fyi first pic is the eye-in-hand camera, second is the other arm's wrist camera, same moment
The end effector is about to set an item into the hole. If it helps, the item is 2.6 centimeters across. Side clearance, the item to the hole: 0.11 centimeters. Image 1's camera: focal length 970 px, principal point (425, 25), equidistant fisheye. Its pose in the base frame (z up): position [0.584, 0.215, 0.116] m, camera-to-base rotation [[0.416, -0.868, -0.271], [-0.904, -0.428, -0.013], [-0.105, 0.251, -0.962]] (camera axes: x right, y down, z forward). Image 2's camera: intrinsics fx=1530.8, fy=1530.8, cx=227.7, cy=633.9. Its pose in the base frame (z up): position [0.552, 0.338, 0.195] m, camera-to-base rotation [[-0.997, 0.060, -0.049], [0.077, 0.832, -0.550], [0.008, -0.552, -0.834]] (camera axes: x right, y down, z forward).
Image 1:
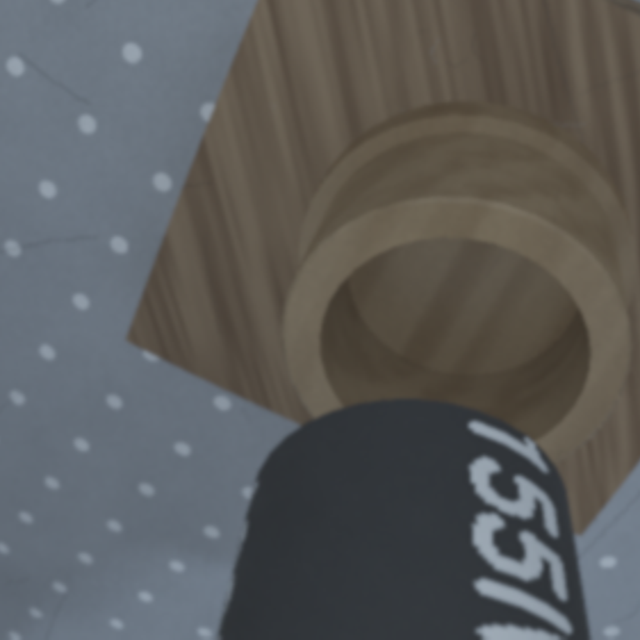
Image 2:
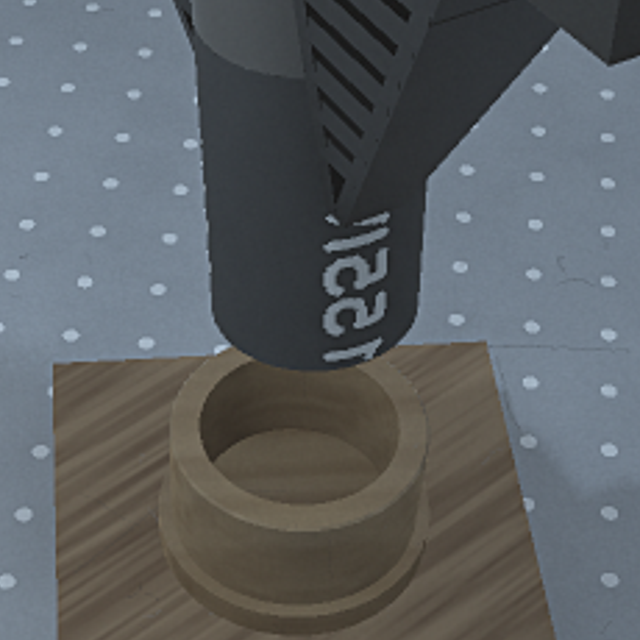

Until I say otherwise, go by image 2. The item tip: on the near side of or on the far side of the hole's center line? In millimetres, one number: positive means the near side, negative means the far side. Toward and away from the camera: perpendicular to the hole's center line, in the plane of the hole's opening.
1.4
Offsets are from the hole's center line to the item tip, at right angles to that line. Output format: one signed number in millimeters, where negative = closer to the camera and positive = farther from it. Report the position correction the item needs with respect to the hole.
1.4
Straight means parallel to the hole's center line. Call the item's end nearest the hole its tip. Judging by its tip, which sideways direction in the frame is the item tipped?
Right
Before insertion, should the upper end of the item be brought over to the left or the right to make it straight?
right
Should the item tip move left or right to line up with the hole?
left
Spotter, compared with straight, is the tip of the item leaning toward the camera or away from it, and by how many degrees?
Toward the camera, 4°
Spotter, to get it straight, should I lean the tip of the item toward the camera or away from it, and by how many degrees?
Away from the camera, 4°
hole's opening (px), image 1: (453, 357)
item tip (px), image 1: (409, 519)
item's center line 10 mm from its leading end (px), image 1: (406, 607)
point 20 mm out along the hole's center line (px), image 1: (435, 483)
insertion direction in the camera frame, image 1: [0.10, -0.25, 0.96]
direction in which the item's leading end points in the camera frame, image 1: [0.01, -0.24, 0.97]
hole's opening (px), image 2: (299, 425)
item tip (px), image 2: (314, 303)
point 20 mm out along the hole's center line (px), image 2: (306, 322)
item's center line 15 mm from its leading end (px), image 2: (314, 203)
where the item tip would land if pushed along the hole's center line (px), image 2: (304, 433)
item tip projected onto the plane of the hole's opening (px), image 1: (438, 355)
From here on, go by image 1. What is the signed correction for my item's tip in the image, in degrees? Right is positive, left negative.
5°
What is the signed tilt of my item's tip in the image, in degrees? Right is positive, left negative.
-5°
